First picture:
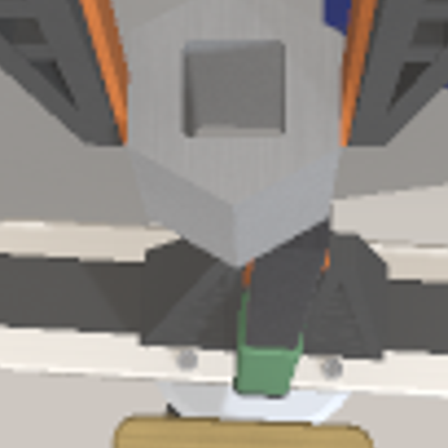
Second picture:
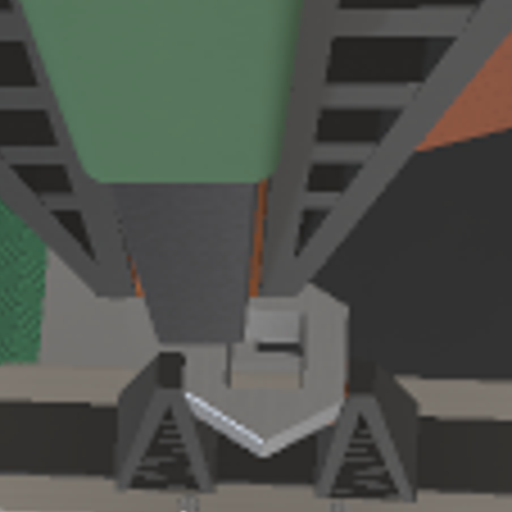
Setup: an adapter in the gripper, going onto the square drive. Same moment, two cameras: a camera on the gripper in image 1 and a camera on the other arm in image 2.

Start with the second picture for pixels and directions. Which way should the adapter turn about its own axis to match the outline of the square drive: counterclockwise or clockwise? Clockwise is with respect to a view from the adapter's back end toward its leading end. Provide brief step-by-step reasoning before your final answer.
Across its leading end, its midline runs from (185,346) to (346,352)
Matched to the square drive, that would run from (185,350) to (346,348)
So it's rolled about 3° counterclockwise
Answer: Clockwise
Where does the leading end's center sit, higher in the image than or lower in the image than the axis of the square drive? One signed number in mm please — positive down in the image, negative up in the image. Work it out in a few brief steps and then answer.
Leading end at (265,349), square drive at (200,300)
Gap along the axis ≈ 21.0 mm
Pushed straight on, it lands at (272,318)
Its miss has a component of 18.0 px down in the image
Scale that way ≈ 9.22 px/mm
Offset = 18.0 / 9.22 = 2.0 mm
Answer: +2.0
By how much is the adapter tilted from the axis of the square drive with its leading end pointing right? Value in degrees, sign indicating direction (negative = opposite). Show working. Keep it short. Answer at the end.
Leading end at (265,349)
20 mm back along its center line: (266,373)
If it were straight, that would be at (261,372)
The difference has a component of 4.9 px right
At about 7.09 px/mm, that's 4.9 / 7.09 = 0.7 mm
Its back end leans asin(0.7 / 20) = 2° that way, so its leading end points left
Answer: -2
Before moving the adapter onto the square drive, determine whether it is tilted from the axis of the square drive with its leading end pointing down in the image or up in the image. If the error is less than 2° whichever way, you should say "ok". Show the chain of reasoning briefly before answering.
Leading end at (265,349)
20 mm back along its center line: (266,373)
If it were straight, that would be at (261,372)
The difference has a component of 1.5 px down in the image
At about 7.1 px/mm, that's 1.5 / 7.1 = 0.2 mm
Its back end leans asin(0.2 / 20) = 1° that way, so its leading end points up in the image
Answer: ok
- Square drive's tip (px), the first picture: (294,213)
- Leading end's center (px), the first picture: (238,168)
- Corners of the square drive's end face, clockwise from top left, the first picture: (260,176), (332,181), (329,251), (256,246)
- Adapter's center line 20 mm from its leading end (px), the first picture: (234,99)
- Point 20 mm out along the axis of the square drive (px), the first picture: (306,159)
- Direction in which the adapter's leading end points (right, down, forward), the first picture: [-0.01, 0.26, 0.97]
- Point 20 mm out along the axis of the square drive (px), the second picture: (203,332)
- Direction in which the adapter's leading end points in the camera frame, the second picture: [-0.03, -0.08, -1.00]
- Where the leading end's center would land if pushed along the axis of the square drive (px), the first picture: (234,225)
